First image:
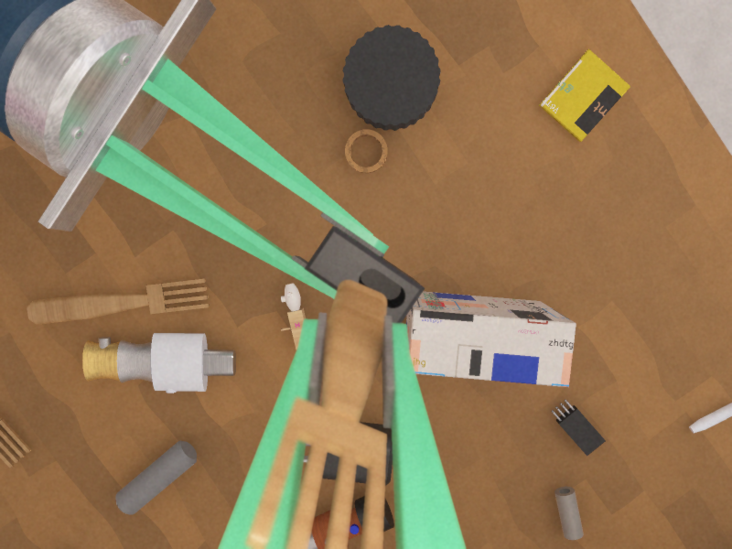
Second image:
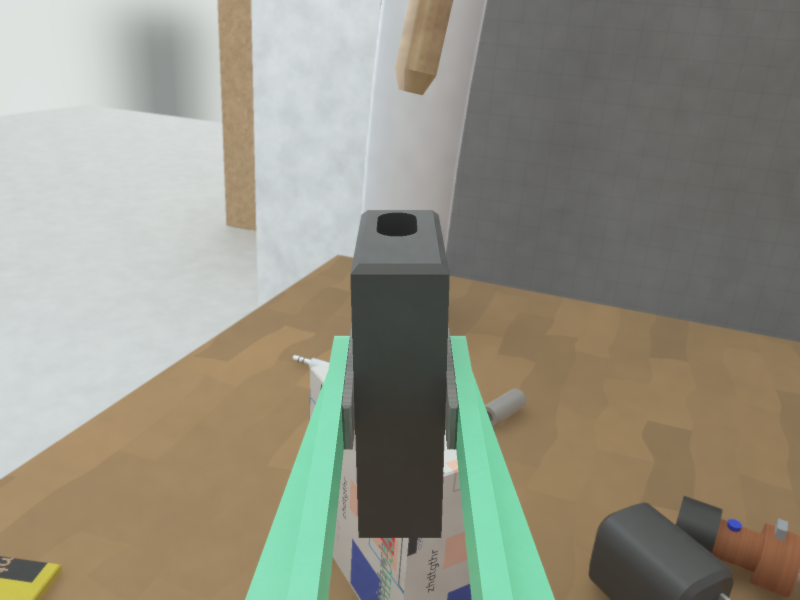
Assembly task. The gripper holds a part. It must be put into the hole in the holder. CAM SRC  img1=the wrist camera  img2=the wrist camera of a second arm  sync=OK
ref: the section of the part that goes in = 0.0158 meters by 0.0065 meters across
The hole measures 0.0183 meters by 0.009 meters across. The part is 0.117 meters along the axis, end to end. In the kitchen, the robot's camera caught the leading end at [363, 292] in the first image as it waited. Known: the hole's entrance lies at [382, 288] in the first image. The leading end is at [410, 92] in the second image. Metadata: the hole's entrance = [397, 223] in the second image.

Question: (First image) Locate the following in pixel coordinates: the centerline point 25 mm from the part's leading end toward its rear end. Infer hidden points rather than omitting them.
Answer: [357, 320]
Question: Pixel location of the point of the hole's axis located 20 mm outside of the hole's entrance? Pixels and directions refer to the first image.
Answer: [383, 293]
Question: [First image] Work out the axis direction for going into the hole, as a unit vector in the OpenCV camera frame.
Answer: [0.01, -0.05, 1.00]
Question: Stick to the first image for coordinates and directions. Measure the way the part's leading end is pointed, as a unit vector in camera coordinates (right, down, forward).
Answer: [0.05, -0.28, 0.96]
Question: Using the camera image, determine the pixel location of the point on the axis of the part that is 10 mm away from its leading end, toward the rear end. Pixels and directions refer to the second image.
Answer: [421, 39]
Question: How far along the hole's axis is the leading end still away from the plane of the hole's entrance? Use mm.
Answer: 28.9 mm
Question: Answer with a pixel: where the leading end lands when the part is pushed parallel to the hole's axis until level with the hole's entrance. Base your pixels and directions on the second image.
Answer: [409, 231]
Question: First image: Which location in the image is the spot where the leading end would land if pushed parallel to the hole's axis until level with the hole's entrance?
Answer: [364, 285]
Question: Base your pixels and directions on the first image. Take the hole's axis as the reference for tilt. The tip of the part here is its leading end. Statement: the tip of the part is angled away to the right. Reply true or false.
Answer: true
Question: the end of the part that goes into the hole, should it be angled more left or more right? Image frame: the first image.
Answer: left
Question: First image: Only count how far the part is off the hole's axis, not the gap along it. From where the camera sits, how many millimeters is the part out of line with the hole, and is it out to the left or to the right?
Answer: 6.4 mm, to the left
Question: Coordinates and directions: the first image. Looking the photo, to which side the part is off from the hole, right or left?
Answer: Left
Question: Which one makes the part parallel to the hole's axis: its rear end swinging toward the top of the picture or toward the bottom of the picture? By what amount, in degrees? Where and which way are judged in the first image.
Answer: Up, 13°
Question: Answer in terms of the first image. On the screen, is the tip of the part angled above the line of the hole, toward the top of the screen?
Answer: Yes
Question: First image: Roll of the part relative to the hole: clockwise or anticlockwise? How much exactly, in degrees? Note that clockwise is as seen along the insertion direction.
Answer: Anticlockwise, 10°
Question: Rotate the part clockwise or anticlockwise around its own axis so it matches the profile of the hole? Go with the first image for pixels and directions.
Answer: Clockwise
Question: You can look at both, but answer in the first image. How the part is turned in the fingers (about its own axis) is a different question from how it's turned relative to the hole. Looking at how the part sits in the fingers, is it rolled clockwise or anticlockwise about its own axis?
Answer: Clockwise
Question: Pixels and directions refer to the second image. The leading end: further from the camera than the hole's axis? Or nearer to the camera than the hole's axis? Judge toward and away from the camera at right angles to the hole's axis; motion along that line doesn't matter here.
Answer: Nearer
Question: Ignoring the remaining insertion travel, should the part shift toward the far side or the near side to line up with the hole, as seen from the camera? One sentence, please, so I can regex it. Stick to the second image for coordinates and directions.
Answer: It should shift toward the far side.
